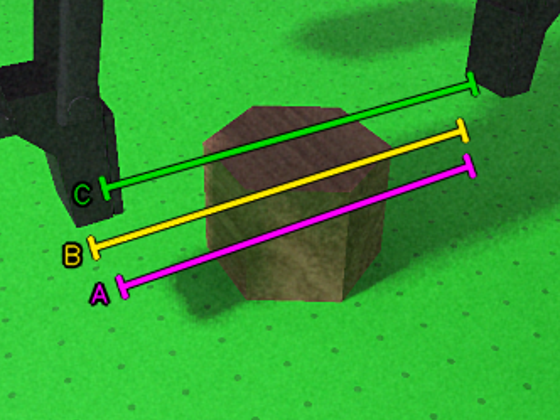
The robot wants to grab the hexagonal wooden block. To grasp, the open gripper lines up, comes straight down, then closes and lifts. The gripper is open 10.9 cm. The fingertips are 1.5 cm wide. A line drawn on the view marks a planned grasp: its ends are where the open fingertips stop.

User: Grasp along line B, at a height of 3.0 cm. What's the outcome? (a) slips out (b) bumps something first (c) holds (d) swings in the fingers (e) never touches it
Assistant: c
